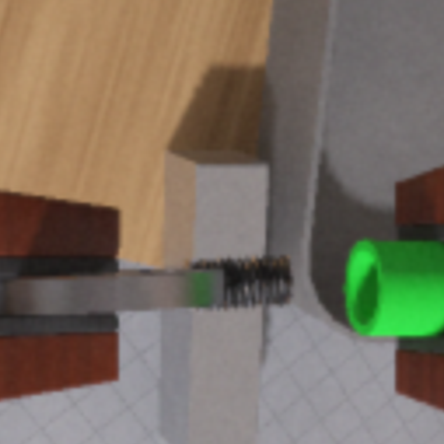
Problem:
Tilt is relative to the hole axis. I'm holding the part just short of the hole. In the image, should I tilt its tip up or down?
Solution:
Down

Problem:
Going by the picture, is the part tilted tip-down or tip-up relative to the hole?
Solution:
tip-up

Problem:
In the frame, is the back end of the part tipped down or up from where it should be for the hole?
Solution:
down

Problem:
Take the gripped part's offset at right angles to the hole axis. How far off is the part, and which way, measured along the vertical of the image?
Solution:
1.0 mm toward the top

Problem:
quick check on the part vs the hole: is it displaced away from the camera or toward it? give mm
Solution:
away from the camera, 9.6 mm

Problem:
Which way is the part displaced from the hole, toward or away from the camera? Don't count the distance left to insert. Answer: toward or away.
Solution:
away

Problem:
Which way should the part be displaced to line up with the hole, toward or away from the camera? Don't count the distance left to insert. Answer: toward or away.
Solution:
toward

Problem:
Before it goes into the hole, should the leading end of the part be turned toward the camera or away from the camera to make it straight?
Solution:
away

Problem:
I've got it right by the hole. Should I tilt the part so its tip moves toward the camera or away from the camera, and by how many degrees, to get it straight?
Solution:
Tip away from the camera, 8°

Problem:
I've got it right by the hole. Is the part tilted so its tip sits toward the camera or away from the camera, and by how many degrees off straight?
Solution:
Tip toward the camera, 8°
